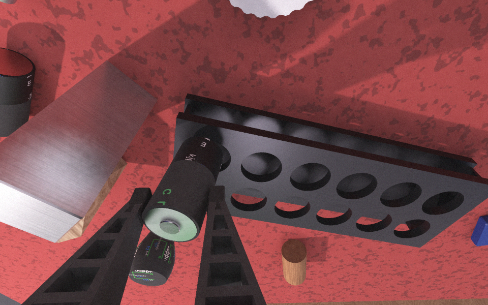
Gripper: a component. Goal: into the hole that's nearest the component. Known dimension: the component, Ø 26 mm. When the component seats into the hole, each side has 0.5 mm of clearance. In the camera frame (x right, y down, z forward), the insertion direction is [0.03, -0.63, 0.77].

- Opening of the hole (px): (209, 157)
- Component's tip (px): (201, 154)
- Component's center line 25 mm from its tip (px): (188, 184)
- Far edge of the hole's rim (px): (206, 172)
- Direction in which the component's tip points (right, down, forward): [0.14, -0.60, 0.79]
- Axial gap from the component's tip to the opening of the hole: 6.7 mm
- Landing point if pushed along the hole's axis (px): (203, 146)
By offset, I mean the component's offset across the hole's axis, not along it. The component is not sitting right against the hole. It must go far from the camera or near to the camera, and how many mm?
Far from the camera, by 7.8 mm.
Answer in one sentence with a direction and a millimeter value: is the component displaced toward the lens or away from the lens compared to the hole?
It is displaced 7.8 mm toward the lens.
